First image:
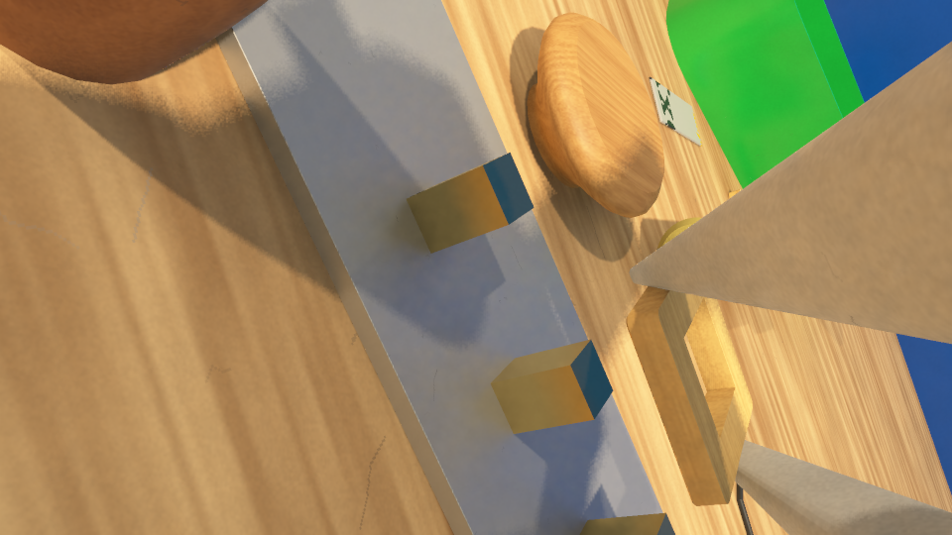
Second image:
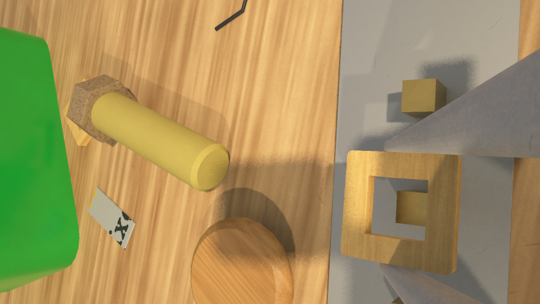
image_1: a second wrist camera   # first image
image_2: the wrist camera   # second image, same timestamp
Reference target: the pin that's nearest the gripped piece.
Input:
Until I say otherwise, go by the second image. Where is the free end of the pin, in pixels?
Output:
(412, 208)

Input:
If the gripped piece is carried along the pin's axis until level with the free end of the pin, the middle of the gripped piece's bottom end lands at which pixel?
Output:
(415, 204)

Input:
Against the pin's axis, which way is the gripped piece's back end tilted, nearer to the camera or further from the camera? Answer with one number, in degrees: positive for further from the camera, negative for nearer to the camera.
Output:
+1

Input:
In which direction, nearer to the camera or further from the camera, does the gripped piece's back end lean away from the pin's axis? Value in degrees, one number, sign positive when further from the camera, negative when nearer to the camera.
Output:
+1

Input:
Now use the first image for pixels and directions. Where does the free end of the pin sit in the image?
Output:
(592, 378)

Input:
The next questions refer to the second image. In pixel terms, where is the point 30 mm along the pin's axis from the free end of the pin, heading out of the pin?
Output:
(382, 215)

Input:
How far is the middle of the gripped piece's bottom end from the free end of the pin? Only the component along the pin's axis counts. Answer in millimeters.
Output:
16.5 mm

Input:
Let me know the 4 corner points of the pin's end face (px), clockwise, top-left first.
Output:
(397, 190), (430, 193), (429, 227), (395, 222)

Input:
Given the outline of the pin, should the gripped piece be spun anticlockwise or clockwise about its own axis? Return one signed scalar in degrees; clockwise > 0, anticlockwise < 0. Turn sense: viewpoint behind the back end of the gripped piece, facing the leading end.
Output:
0

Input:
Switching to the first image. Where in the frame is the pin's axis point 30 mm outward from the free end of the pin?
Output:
(761, 342)

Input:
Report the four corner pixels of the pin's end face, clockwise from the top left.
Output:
(591, 339), (613, 390), (594, 419), (570, 365)

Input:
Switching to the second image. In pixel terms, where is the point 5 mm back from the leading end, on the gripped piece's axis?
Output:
(395, 207)

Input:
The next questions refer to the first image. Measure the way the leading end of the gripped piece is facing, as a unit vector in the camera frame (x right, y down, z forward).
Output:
[-0.82, 0.24, 0.52]

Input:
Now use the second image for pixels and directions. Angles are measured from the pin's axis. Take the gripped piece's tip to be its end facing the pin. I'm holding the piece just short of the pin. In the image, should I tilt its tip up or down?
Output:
Up

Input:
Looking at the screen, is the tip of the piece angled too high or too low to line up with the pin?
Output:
Too low

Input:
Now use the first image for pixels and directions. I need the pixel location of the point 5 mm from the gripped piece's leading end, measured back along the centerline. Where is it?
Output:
(711, 364)

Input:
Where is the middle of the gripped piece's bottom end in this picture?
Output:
(681, 369)

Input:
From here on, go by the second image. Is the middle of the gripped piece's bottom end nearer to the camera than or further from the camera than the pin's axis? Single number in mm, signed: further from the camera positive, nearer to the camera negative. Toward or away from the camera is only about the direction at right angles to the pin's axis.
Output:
-1.3

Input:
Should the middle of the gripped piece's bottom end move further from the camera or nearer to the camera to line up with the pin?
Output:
further

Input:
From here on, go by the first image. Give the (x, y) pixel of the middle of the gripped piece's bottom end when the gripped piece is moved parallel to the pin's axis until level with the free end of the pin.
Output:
(593, 387)

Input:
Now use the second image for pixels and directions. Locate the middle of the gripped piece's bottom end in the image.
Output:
(401, 207)
